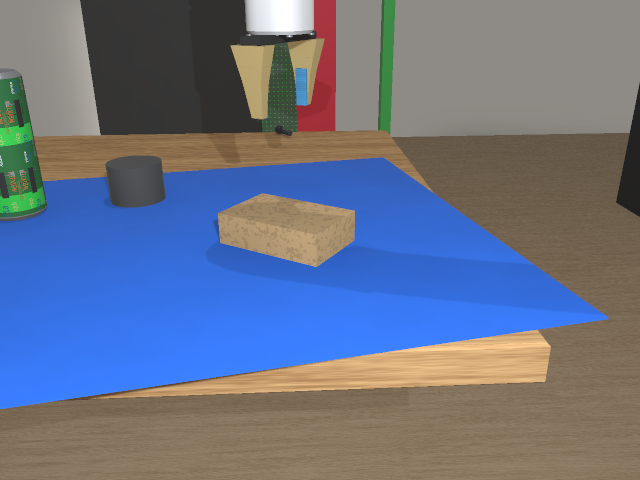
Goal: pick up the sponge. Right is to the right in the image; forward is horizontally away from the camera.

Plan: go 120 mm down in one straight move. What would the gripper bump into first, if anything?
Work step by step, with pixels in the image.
Path of the gripper's tip: [283, 111] to [287, 248]
Height above the table: 109 mm to -11 mm
After 82 mm, a finger hits the sponge at [271, 220].
Answer: The sponge
